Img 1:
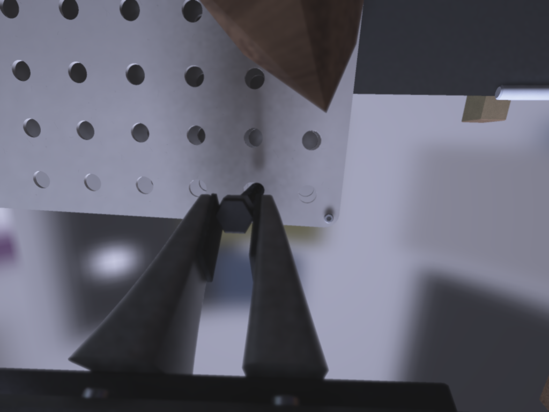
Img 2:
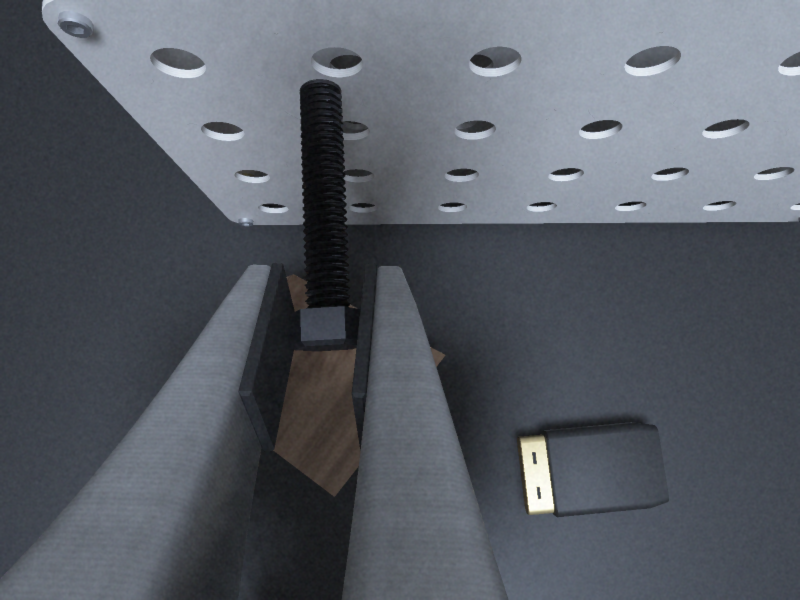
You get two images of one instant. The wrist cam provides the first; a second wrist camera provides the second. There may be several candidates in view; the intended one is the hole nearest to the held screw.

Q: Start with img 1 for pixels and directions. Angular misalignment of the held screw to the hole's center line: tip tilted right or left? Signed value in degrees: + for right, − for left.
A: 3
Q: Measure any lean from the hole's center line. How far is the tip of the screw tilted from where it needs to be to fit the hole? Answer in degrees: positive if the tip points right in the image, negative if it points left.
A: +3°
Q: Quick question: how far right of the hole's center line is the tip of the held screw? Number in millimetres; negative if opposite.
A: 3.3
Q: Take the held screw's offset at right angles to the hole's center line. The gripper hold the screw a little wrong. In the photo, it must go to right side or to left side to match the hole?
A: Left side
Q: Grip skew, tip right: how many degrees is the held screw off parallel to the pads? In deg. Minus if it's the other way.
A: 4
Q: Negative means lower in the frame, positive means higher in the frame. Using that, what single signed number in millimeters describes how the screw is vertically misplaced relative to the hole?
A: +1.5 mm
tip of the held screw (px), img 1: [257, 190]
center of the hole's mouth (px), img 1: [252, 191]
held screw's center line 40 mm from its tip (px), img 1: [239, 210]
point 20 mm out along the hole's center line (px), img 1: [246, 199]
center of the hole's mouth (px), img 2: [337, 63]
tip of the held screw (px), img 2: [320, 89]
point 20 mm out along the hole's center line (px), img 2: [335, 165]
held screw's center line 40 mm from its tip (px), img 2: [327, 301]
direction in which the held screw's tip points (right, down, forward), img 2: [-0.06, -0.98, 0.17]
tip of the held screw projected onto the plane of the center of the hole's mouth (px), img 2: [320, 68]
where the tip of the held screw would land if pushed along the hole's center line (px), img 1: [258, 188]
